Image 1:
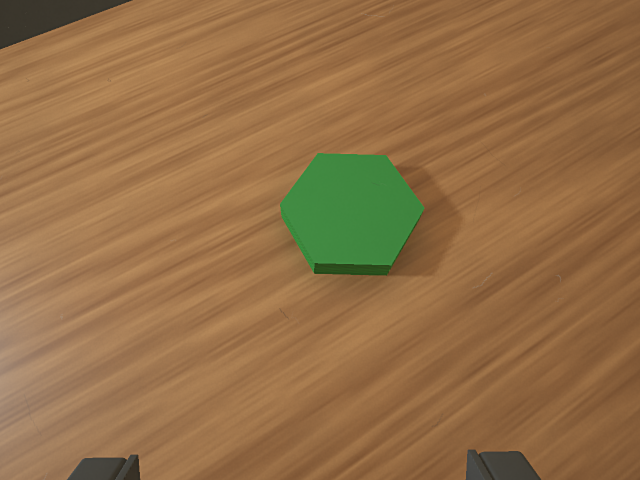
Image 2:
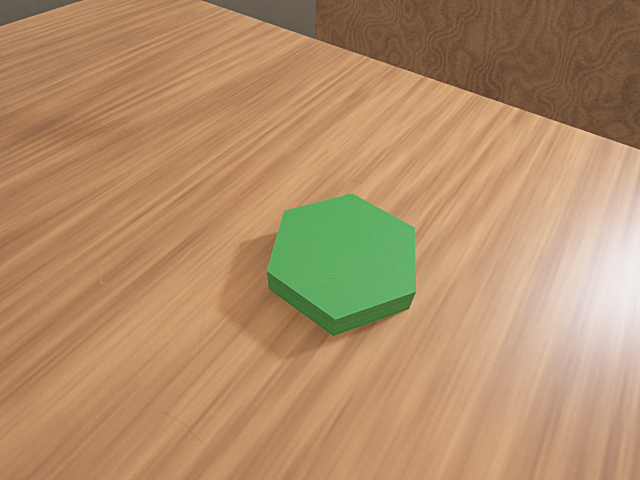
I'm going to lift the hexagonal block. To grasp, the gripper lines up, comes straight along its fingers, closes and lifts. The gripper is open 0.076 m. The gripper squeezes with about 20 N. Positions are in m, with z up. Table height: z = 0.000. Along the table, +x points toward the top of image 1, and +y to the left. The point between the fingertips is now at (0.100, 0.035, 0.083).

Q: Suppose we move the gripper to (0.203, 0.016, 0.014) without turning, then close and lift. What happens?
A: It slips out of the fingers as they lift.
